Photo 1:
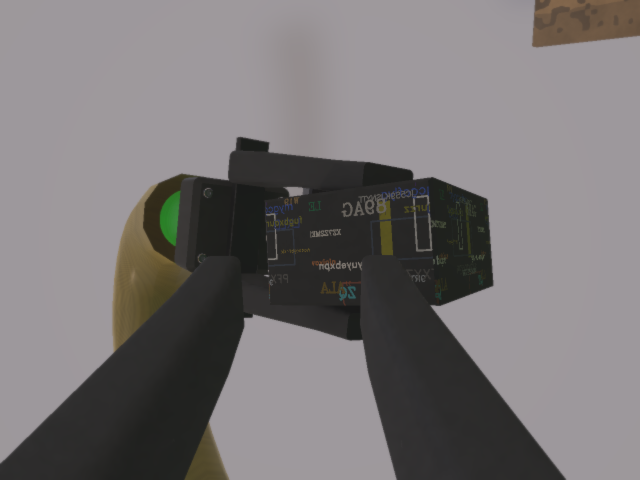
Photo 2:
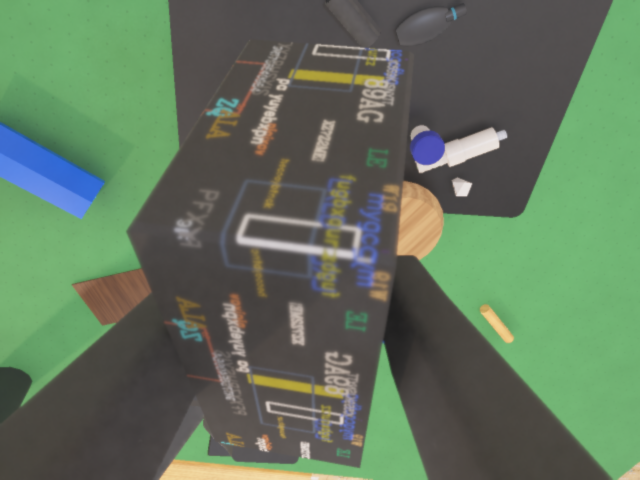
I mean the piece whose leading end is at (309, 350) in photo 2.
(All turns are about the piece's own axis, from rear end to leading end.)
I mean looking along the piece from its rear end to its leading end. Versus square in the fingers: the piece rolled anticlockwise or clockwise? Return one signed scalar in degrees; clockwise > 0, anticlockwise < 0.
10
